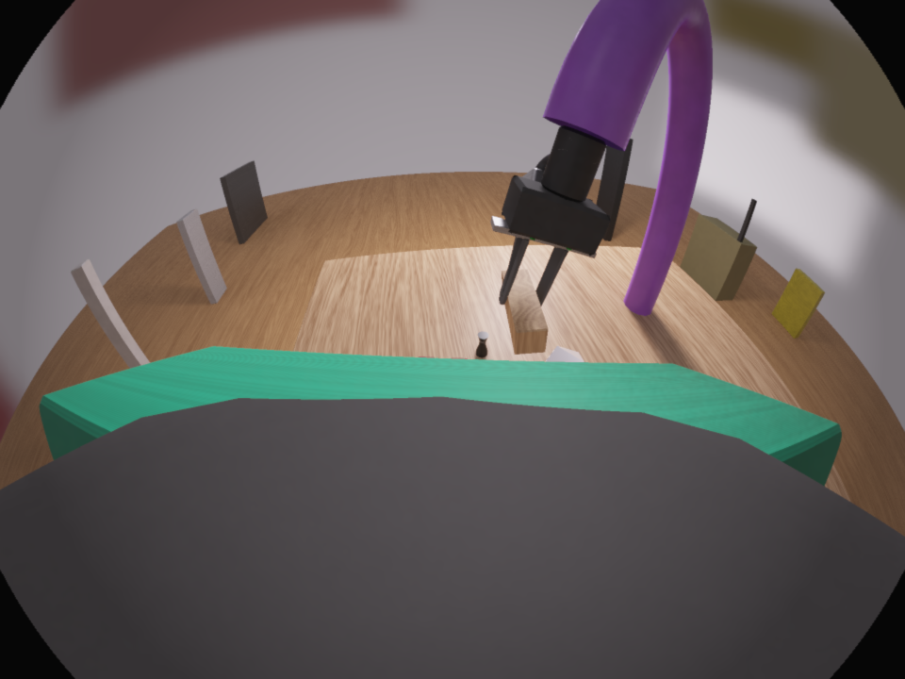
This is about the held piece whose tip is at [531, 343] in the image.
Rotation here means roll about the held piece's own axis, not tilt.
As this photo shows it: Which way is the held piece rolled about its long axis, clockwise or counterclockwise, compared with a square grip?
Counterclockwise

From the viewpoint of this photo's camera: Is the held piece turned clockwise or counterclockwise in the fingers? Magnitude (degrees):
18° counterclockwise

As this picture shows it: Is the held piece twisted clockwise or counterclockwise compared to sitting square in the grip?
Counterclockwise
